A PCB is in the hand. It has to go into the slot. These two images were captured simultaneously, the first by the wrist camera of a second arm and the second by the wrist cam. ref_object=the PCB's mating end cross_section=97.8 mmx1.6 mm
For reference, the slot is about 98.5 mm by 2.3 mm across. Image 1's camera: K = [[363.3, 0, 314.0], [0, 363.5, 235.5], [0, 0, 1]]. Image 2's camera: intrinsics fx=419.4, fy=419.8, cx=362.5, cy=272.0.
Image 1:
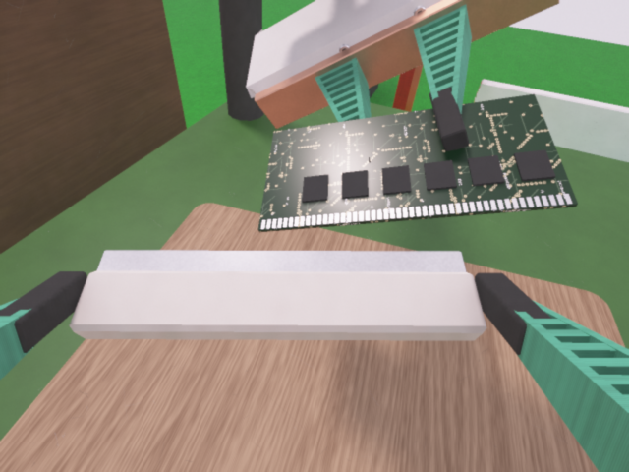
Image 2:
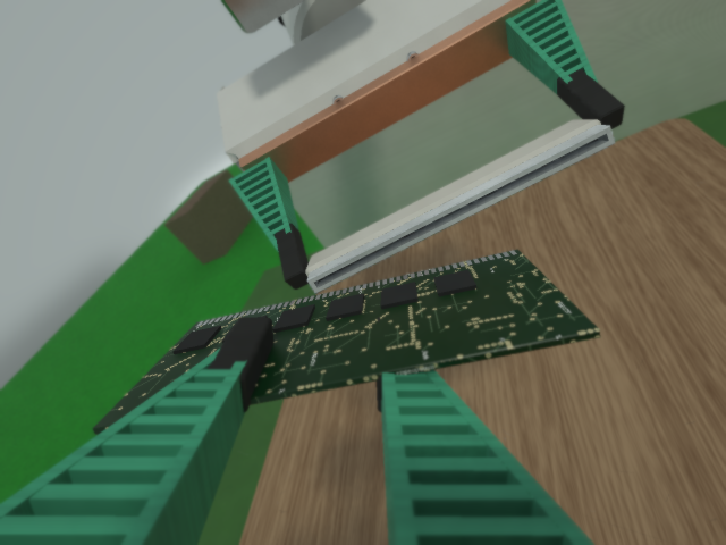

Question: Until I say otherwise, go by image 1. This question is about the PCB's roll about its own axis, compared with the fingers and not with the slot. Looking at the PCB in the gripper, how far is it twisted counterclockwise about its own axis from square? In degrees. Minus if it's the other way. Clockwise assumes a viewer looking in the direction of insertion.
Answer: 15
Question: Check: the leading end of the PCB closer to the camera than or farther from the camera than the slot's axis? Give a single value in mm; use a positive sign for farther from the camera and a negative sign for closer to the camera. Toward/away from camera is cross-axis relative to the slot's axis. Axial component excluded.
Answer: 5
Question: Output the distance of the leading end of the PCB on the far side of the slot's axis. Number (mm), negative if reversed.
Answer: 5
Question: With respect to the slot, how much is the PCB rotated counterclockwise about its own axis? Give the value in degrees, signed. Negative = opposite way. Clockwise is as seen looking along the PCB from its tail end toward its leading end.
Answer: -13
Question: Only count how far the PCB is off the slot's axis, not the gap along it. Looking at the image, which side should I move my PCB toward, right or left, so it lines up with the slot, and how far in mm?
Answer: Left, 37 mm
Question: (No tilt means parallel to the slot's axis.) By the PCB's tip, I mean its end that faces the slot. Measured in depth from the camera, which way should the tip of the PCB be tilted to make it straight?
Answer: Toward the camera
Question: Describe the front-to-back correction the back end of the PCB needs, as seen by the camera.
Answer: Leaning away from the camera
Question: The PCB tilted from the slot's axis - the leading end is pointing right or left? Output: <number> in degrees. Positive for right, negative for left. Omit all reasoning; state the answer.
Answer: -3
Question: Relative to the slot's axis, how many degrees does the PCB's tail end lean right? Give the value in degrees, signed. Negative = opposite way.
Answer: 3
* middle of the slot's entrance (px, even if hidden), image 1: (283, 255)
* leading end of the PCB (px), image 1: (402, 219)
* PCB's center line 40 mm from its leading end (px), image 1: (395, 131)
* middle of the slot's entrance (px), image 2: (452, 215)
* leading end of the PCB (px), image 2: (348, 289)
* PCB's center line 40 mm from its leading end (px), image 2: (330, 362)
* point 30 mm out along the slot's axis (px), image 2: (477, 241)
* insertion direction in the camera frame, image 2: [0.00, -0.34, 0.94]
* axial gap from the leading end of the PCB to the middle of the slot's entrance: 14 mm
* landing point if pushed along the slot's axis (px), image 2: (350, 273)
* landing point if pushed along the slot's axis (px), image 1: (409, 258)
